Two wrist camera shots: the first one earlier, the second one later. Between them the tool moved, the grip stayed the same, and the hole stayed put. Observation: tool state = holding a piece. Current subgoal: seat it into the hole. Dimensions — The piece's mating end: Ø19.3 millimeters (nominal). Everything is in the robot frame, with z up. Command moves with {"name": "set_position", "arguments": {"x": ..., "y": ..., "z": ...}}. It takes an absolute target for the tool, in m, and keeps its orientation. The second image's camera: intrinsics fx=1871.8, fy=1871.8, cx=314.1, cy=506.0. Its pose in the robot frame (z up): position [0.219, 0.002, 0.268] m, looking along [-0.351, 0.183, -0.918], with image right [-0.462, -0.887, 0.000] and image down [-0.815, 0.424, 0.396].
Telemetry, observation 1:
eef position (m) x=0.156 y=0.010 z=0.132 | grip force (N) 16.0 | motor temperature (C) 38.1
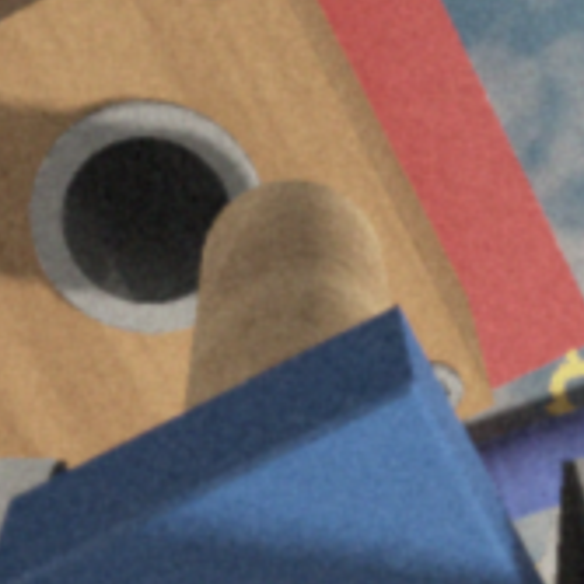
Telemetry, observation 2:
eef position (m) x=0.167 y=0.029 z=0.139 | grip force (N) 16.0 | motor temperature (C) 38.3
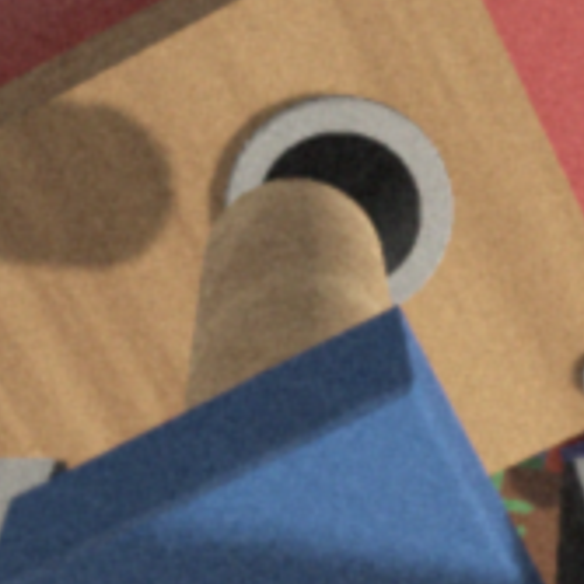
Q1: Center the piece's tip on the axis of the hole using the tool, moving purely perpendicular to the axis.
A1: {"name": "set_position", "arguments": {"x": 0.165, "y": 0.024, "z": 0.139}}
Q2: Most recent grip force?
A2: 16.0 N
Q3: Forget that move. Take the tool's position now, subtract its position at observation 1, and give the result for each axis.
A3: x=0.011 y=0.019 z=0.007
